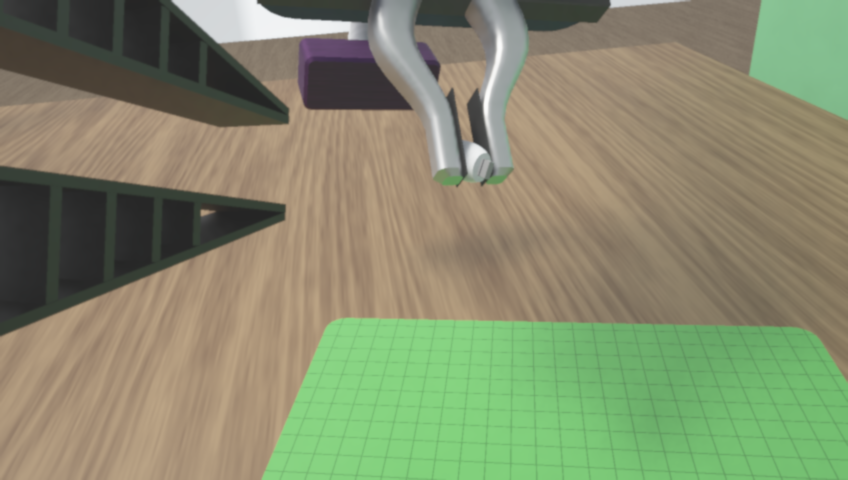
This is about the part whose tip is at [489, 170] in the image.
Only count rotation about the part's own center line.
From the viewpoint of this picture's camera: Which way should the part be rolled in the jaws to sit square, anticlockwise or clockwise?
anticlockwise

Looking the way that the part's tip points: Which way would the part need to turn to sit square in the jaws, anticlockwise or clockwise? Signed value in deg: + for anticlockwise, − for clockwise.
-16.3
